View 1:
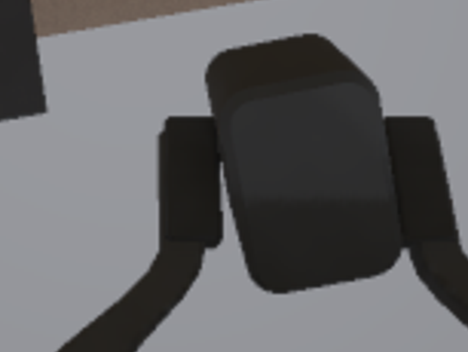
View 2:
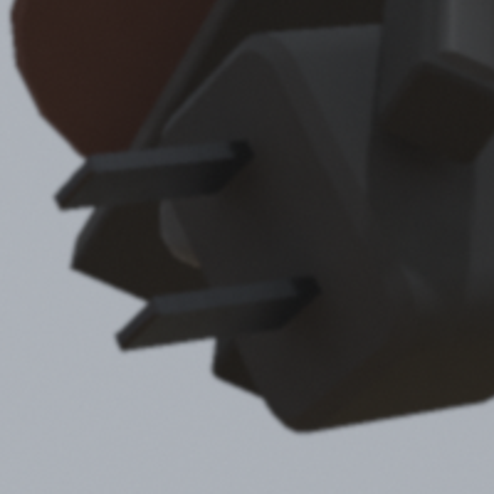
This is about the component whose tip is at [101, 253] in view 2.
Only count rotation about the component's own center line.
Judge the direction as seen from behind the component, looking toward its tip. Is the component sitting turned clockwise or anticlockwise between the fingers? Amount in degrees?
anticlockwise, 11°

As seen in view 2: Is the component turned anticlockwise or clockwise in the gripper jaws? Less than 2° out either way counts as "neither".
clockwise

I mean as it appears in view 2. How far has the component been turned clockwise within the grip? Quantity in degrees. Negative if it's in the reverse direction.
11

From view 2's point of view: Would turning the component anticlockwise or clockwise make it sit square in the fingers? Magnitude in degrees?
anticlockwise, 11°
